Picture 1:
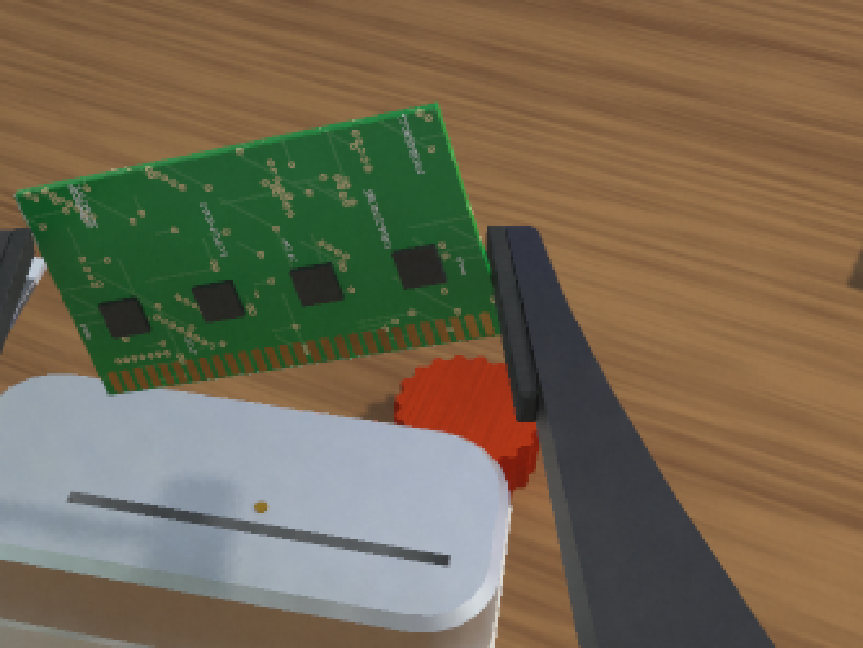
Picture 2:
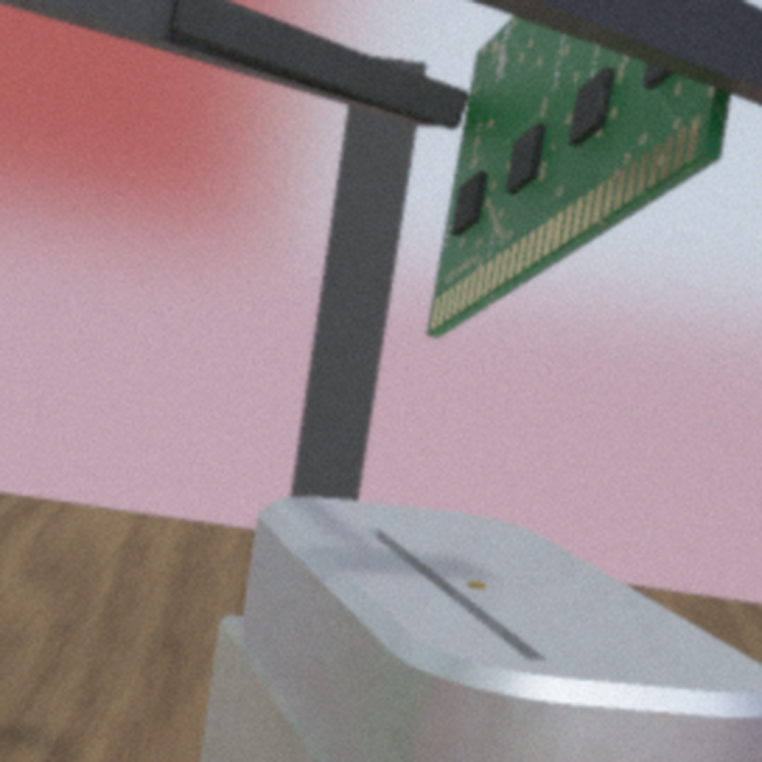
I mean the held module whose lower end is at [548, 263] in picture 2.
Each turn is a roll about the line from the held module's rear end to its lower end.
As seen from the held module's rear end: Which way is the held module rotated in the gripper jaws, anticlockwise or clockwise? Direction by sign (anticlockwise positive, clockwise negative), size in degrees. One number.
-11

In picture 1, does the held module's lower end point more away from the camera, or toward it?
away

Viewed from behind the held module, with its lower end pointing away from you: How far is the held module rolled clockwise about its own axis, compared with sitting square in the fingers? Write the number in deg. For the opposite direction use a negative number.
+11

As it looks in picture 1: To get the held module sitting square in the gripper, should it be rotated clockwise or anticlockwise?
anticlockwise
